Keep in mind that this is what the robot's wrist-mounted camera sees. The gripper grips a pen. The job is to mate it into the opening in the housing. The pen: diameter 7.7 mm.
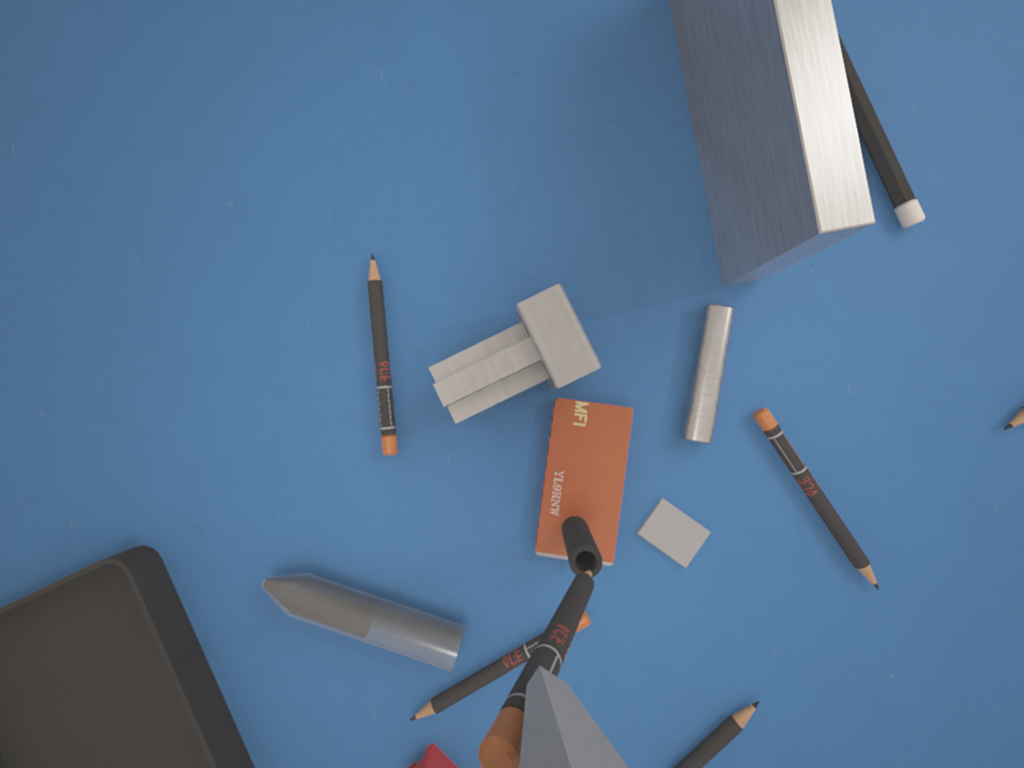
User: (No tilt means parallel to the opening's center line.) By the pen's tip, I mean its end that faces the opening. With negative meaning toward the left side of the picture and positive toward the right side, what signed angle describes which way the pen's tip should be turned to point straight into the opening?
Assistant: -14°

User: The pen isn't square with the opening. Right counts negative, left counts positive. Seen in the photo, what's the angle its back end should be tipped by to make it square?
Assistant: -14°

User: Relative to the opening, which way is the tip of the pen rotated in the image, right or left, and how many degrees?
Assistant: Right, 14 degrees

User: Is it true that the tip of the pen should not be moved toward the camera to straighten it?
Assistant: No

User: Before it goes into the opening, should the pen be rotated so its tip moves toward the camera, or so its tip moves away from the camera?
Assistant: It should be rotated so its tip moves toward the camera.

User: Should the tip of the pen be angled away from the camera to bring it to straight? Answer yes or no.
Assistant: no
